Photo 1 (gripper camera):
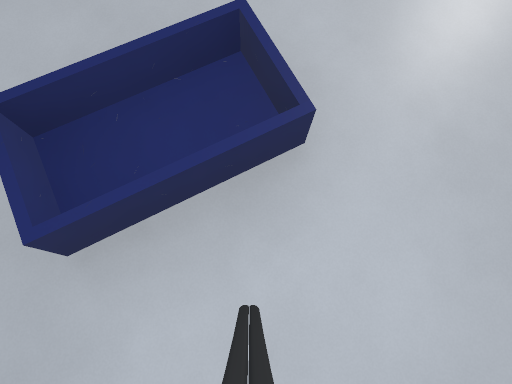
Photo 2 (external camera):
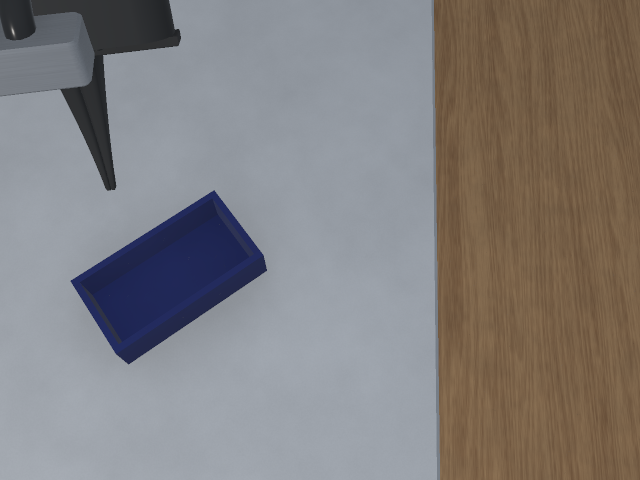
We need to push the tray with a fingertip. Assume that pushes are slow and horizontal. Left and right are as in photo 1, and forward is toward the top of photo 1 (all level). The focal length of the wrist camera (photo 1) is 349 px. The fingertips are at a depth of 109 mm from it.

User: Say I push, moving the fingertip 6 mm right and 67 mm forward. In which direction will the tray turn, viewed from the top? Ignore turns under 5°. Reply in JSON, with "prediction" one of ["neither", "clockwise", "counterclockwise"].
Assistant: {"prediction": "counterclockwise"}

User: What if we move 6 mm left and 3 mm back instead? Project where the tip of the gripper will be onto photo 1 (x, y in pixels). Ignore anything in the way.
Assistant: [229, 318]
